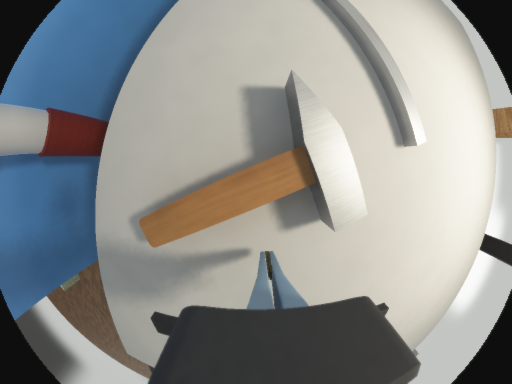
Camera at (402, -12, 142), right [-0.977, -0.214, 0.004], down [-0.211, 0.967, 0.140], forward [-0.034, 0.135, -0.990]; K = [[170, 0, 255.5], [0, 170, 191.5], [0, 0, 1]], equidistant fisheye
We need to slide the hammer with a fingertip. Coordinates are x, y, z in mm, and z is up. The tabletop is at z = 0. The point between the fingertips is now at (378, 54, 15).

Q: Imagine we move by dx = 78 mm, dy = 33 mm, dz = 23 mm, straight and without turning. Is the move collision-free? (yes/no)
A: yes

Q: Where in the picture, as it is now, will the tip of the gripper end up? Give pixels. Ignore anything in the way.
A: (166, 277)

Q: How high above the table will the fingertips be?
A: 38 mm

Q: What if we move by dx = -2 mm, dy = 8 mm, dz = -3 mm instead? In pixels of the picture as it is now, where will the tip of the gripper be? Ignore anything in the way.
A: (266, 260)

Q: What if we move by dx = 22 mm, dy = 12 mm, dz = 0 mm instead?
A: (238, 261)
